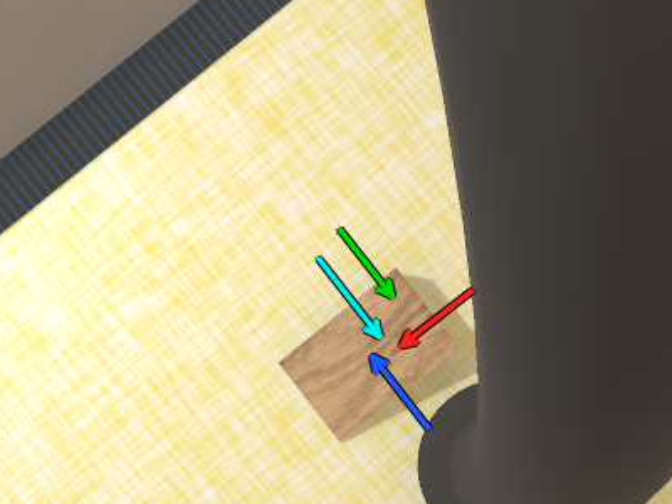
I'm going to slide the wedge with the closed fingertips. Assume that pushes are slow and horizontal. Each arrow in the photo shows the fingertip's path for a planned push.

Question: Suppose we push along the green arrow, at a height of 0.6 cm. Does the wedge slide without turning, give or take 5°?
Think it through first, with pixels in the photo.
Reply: The push goes from (340, 229) to (391, 295).
In the photo, it goes mostly down.
The center of mass is at (383, 344).
The push's line passes right of the center of mass.
Pushing down, right of the center of mass, turns it clockwise.
Answer: No.
